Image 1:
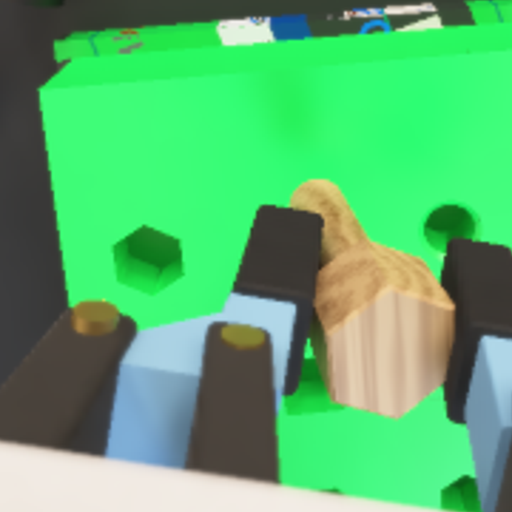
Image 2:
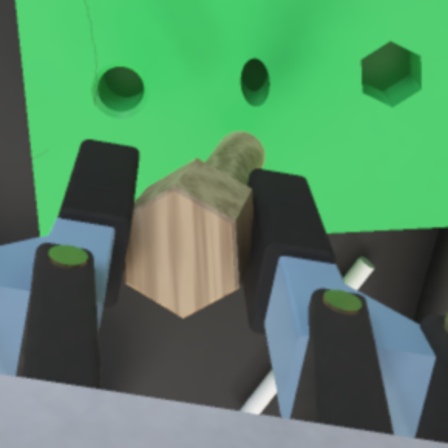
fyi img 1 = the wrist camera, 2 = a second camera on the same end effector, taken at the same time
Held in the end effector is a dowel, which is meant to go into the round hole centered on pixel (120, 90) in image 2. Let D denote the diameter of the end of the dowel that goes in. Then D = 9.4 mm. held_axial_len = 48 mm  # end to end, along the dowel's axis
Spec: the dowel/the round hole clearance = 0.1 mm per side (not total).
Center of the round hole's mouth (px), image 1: (450, 231)
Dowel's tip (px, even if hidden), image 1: (315, 202)
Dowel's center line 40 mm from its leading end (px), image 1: (377, 323)
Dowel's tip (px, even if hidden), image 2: (242, 153)
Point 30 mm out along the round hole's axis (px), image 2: (98, 140)
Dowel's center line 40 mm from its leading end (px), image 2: (191, 232)
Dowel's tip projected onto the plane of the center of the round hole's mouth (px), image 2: (241, 137)
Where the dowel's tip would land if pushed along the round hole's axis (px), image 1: (315, 184)

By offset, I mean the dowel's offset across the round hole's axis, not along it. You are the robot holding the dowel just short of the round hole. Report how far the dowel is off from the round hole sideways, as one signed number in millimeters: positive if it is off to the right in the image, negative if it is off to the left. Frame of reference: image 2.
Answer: +25.9 mm

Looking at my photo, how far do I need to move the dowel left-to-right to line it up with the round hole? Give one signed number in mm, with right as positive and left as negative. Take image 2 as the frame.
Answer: -25.9 mm

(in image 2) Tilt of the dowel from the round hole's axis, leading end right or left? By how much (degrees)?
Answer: Right, 12°

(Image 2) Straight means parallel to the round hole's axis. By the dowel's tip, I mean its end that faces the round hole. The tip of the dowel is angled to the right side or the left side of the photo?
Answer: It is angled to the right side.

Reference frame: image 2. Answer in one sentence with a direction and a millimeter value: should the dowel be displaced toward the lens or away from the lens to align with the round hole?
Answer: It should be displaced 5.6 mm toward the lens.

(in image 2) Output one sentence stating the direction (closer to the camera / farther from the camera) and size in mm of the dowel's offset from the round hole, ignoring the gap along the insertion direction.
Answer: The dowel is 5.6 mm farther from the camera.

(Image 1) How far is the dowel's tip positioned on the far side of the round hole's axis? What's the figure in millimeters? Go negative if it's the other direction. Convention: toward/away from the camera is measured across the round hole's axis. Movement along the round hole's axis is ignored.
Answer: -13.9

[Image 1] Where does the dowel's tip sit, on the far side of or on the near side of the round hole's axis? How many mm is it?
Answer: Near side, 13.9 mm
